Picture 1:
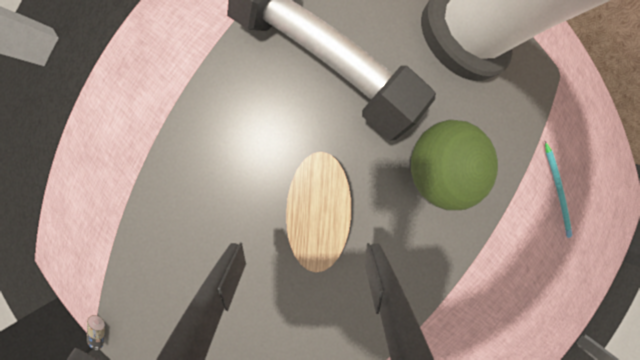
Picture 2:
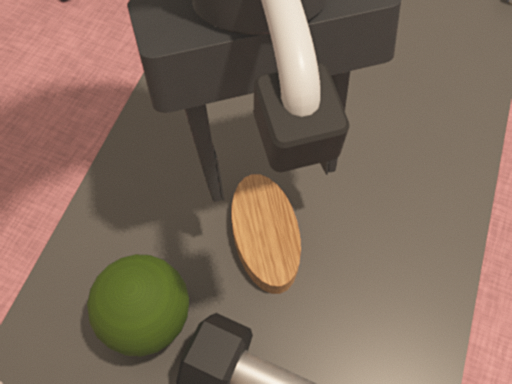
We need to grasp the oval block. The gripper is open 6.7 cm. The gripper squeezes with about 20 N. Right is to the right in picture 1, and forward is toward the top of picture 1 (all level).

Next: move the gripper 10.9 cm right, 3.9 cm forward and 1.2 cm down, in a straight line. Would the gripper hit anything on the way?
Yes.

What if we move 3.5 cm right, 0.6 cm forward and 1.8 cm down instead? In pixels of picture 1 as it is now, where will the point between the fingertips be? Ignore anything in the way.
(363, 235)

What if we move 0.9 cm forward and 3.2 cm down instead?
(307, 224)
